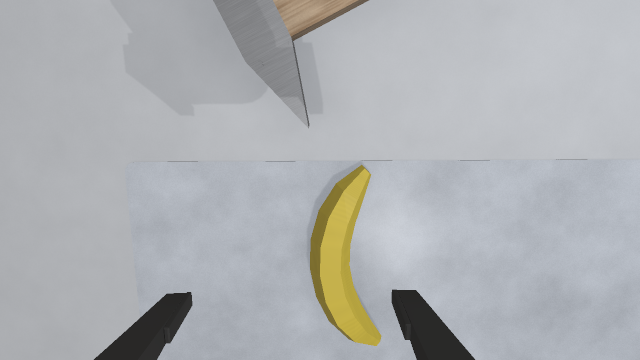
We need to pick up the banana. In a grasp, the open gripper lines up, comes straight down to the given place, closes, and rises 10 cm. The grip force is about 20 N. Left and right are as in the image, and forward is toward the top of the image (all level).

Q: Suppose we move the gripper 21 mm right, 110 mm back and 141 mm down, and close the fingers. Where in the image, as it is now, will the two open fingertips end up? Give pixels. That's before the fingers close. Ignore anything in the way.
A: (284, 340) and (380, 339)

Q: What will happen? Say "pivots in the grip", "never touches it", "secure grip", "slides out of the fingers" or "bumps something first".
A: slides out of the fingers

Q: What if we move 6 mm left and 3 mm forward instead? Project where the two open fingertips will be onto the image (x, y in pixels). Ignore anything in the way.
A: (174, 289) and (374, 287)

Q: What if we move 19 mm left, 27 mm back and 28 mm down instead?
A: (172, 322) and (335, 319)

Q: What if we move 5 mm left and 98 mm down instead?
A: (232, 218) and (354, 216)

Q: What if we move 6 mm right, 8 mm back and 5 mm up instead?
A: (205, 326) and (409, 323)

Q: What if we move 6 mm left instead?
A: (175, 298) and (374, 295)

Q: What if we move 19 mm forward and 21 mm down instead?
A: (204, 231) and (383, 228)

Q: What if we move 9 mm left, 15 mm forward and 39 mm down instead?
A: (195, 226) and (357, 224)
